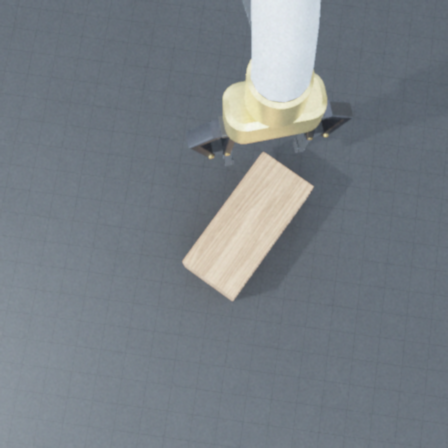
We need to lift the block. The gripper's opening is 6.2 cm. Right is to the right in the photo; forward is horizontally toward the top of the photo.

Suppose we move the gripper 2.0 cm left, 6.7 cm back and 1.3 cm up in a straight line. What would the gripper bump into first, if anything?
Nothing
